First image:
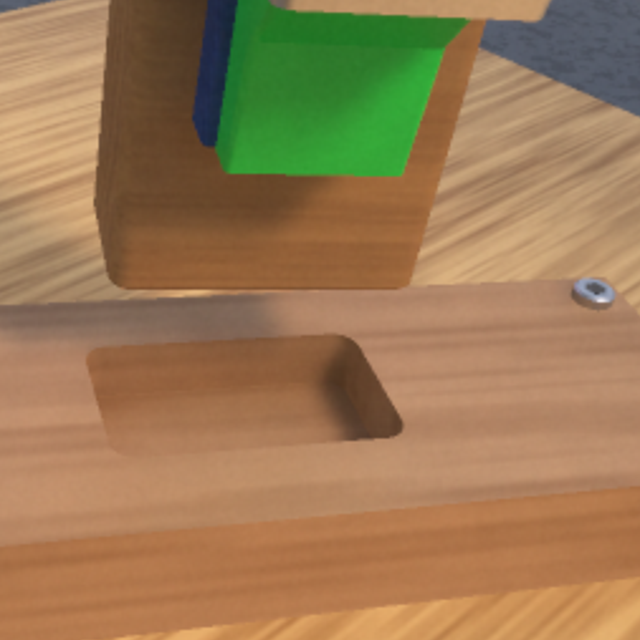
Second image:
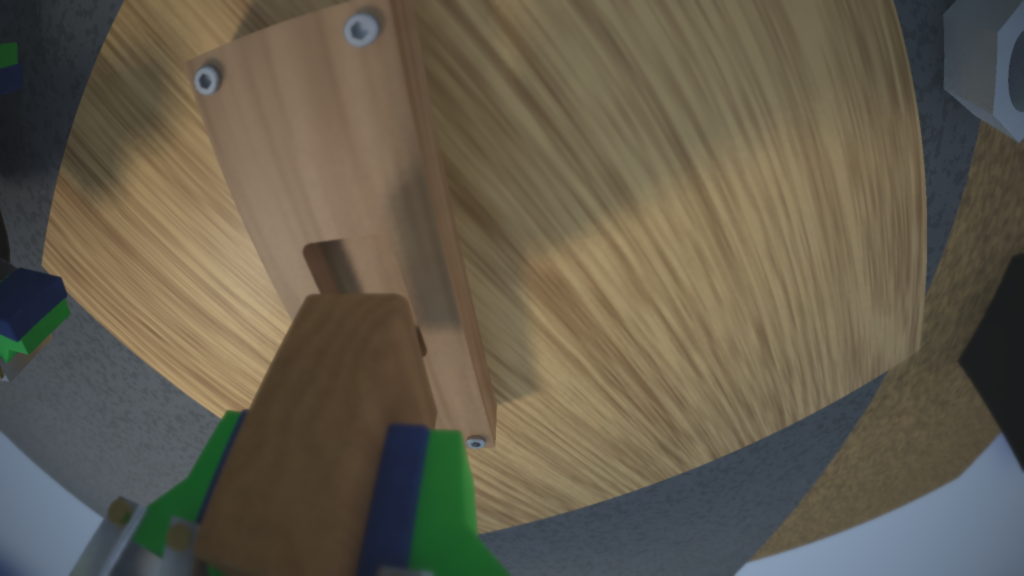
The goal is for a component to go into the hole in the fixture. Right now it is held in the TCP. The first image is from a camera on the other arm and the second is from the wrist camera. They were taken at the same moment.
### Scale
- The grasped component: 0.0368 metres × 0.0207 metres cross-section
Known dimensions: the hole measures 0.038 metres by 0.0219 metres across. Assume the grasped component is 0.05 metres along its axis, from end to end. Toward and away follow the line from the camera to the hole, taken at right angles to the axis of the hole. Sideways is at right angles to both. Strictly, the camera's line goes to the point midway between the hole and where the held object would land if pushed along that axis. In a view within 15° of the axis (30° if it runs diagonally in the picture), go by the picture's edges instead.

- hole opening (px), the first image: (242, 390)
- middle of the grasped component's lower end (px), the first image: (248, 243)
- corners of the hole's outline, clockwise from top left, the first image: (81, 348), (351, 332), (411, 436), (113, 459)
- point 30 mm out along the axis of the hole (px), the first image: (279, 185)
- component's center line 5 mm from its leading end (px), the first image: (254, 209)
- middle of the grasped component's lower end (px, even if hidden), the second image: (376, 361)
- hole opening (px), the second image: (367, 305)
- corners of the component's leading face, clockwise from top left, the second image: (306, 294), (404, 293), (436, 413), (357, 409)
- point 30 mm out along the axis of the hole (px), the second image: (331, 408)
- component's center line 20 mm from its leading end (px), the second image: (351, 444)
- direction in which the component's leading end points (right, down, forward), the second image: [0.03, -0.63, 0.78]
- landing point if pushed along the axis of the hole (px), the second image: (393, 303)
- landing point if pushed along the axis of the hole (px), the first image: (228, 358)

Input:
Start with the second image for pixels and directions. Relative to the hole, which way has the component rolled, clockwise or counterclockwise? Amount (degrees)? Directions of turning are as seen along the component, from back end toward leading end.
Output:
4 degrees clockwise

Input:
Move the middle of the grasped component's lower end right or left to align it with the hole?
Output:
left

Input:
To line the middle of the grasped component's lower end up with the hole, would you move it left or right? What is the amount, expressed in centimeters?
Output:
0.6 cm left

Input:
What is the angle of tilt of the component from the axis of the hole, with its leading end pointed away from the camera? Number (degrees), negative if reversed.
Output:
-1

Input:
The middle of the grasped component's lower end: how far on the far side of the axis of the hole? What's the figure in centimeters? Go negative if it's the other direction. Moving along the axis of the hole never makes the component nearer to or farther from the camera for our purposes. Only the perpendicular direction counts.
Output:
-0.4

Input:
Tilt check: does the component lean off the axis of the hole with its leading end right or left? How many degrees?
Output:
1 degree right

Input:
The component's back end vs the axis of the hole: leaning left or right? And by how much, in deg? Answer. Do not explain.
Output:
1 degree left

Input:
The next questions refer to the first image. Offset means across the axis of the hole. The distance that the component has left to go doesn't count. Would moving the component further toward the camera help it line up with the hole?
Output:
Yes

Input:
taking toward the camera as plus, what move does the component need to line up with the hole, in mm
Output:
+6 mm
